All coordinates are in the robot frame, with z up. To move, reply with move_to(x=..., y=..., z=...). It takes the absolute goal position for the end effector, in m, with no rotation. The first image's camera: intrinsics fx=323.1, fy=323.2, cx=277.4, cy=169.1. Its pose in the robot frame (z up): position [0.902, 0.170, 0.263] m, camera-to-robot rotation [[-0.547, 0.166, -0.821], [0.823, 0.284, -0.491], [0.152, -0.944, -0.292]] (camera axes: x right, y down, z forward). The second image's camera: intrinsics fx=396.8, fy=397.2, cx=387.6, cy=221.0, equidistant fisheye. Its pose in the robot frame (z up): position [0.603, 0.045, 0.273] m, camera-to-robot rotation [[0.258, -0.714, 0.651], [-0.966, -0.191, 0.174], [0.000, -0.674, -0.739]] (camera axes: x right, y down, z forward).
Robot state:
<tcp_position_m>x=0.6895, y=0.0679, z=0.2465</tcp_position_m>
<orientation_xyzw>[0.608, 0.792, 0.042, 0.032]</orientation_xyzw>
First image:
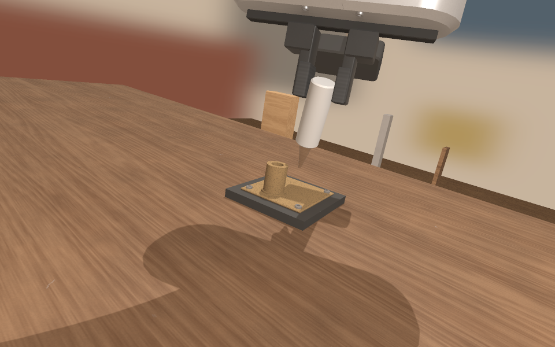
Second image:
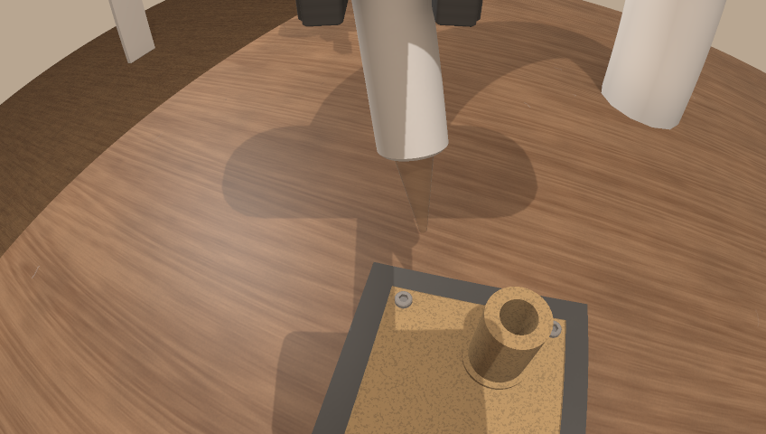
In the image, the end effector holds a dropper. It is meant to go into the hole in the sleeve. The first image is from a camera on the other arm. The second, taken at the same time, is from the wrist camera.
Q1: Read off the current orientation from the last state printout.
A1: [0.608, 0.792, 0.042, 0.032]
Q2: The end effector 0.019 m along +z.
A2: move_to(x=0.6895, y=0.0679, z=0.2655)
